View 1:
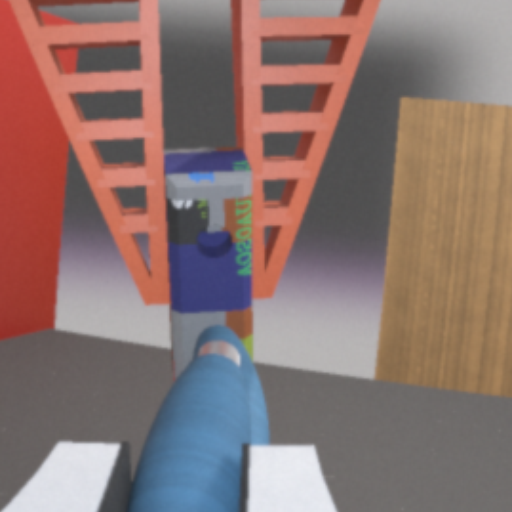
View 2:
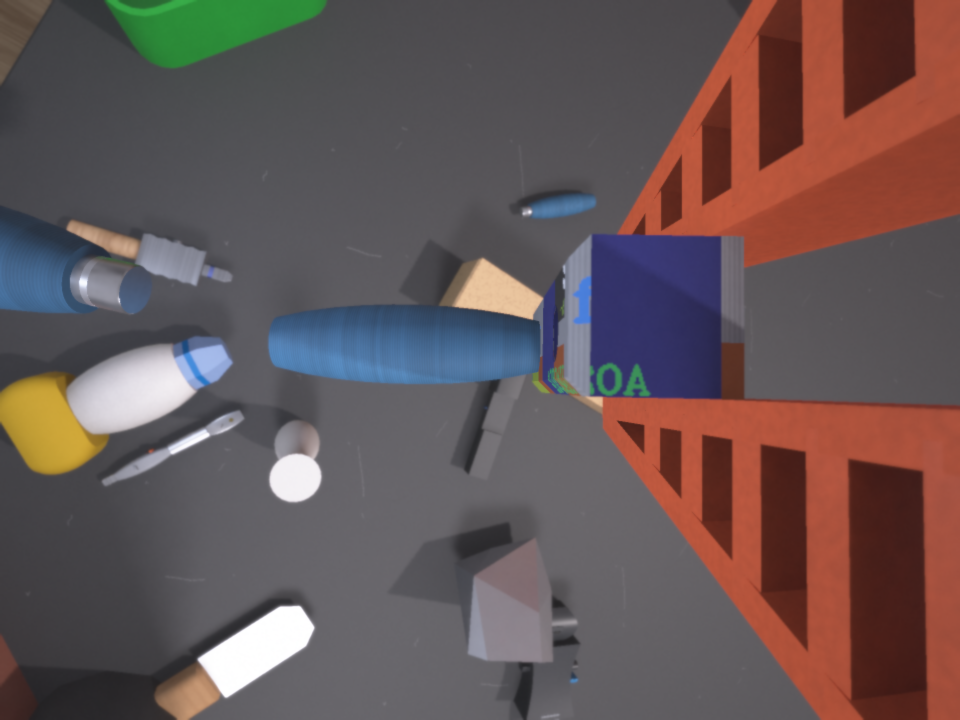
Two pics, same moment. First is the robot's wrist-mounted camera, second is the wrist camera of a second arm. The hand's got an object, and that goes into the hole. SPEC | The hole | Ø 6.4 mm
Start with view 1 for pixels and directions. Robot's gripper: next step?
Tilt the object's back end 12° to the right, pivoting on its tip. Shift the object 3.0 mm to the right and 4.2 mm further from the camera. Then guide it straight in.
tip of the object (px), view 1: (219, 358)
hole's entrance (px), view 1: (214, 242)
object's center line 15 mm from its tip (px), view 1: (204, 423)
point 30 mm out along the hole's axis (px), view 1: (233, 321)
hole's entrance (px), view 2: (554, 333)
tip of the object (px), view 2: (136, 290)
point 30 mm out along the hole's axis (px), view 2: (294, 329)
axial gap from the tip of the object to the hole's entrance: 46.4 mm
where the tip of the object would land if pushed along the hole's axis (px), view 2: (559, 297)
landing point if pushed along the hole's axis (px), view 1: (193, 224)
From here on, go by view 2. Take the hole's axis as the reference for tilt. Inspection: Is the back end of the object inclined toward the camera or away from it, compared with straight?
The back end is inclined 2° away from the camera.
